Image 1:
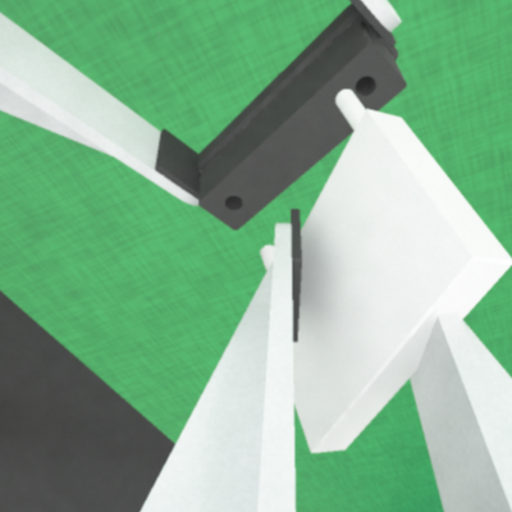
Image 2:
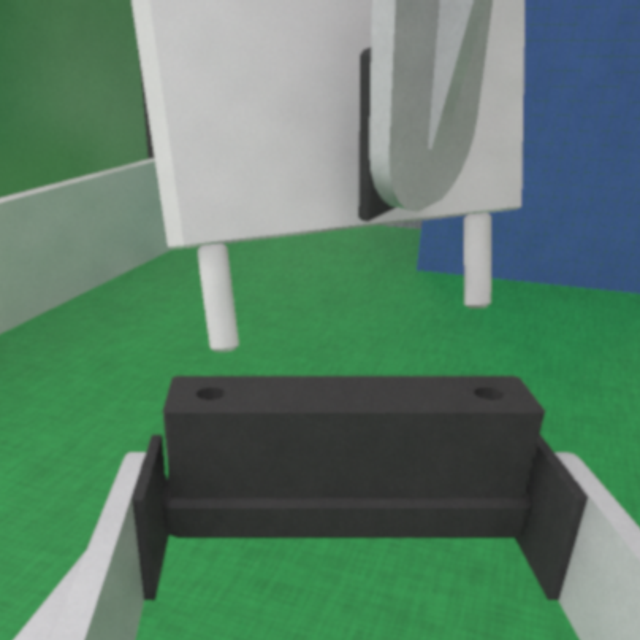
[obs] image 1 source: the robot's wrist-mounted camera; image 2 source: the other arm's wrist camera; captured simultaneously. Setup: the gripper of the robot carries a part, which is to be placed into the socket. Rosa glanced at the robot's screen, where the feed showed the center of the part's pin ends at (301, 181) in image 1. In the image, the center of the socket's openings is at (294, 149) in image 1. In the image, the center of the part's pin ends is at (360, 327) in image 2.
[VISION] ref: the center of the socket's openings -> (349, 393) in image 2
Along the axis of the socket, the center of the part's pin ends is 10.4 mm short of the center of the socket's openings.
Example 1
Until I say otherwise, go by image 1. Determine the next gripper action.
Swing the part's rear end 12° to the left and 6° toward the viewer, pivoting on its leading end. Roll it 23° clockwise, as seen from its rear end. Shift the part 0.5 mm to the left and 2.7 mm toward the viewer. Then slide it straight in.
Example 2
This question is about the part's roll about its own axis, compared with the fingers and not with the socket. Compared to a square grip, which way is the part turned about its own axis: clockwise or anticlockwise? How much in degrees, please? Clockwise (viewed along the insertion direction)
clockwise, 22°
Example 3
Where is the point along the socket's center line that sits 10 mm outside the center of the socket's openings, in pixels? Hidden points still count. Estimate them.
(297, 171)
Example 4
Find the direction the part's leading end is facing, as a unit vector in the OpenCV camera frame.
[-0.28, -0.71, 0.64]
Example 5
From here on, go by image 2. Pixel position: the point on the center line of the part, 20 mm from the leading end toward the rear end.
(351, 191)
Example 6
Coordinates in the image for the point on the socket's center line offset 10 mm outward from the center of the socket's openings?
(354, 335)
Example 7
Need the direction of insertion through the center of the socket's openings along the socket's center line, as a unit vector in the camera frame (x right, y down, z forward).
[0.00, 0.85, 0.53]
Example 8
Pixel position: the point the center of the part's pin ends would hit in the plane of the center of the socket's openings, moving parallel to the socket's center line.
(355, 387)
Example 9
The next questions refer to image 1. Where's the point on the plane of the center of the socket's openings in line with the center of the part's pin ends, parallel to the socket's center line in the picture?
(298, 157)
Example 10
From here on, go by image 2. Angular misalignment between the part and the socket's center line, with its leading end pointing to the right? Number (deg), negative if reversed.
8
